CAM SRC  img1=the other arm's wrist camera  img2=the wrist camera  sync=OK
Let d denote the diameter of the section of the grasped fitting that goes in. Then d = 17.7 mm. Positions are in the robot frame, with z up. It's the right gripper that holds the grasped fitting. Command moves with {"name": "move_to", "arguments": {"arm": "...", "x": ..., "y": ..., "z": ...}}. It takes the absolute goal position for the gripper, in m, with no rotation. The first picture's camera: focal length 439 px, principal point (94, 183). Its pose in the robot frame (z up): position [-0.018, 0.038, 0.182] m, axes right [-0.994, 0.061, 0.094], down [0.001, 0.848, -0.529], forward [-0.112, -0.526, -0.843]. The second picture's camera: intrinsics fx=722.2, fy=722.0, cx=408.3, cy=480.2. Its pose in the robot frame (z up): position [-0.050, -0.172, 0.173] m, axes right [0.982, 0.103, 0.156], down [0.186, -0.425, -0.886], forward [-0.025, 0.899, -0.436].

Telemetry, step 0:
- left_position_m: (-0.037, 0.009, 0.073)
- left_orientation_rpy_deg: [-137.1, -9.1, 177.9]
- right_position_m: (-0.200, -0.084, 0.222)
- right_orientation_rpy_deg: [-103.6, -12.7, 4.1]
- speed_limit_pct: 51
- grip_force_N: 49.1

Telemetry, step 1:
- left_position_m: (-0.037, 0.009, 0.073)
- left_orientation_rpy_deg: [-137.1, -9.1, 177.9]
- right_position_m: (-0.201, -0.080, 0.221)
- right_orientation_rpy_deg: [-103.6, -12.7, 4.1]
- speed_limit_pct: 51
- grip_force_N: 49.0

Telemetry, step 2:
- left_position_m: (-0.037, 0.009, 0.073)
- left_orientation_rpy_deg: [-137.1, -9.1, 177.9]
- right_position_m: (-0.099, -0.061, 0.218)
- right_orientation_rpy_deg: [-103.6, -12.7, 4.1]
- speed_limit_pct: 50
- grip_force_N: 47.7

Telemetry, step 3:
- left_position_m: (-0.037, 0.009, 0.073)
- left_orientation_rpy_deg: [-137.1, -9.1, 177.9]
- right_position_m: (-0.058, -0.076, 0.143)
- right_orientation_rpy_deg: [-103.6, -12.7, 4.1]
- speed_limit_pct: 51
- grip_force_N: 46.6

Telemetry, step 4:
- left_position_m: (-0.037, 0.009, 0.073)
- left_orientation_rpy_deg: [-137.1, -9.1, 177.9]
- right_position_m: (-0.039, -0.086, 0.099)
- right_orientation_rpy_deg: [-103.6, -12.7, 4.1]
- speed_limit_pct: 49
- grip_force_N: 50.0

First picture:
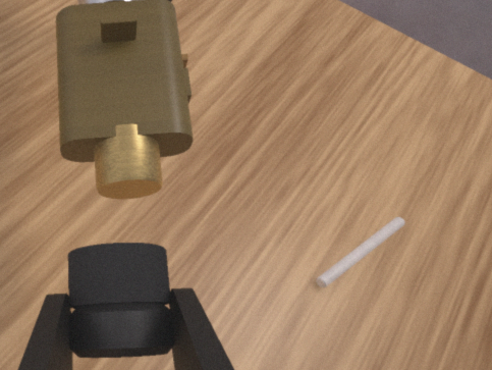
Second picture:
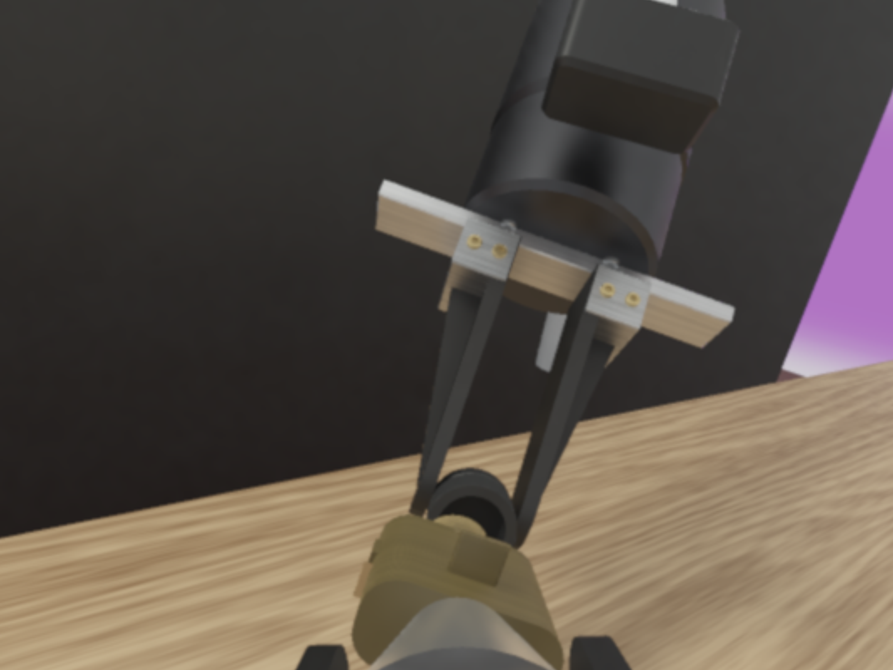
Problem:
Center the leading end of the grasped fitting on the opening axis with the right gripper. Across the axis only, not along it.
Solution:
{"name": "move_to", "arguments": {"arm": "right", "x": -0.034, "y": -0.086, "z": 0.100}}
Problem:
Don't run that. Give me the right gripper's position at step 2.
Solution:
(-0.099, -0.061, 0.218)
